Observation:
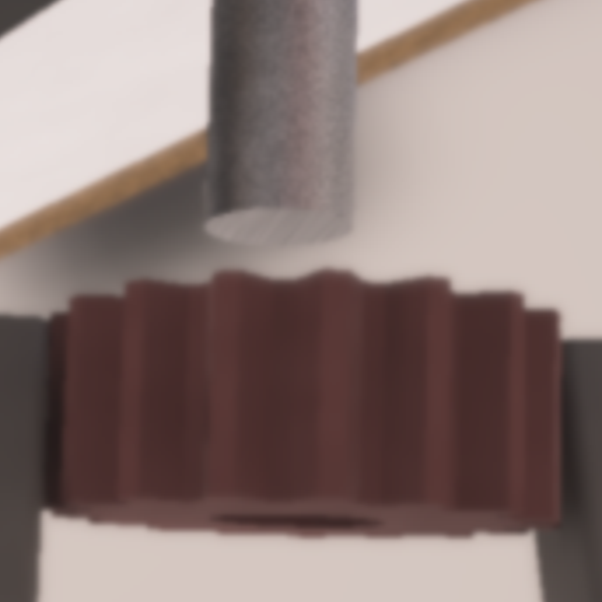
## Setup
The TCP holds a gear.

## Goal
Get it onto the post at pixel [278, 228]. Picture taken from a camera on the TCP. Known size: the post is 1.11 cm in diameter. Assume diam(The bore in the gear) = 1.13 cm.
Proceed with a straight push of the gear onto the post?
Not yet. Move the gear 2 mm left and 14 mm away from the camera. Then slide it straight on.
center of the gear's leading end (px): x=300, y=326
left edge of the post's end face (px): x=204, y=228
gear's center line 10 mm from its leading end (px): x=296, y=477
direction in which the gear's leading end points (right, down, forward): [0.04, -0.99, 0.10]
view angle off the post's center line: 75°
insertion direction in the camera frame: [0.04, -0.99, 0.10]
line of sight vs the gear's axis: 79°
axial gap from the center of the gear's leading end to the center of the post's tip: 10 mm
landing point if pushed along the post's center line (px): x=303, y=175
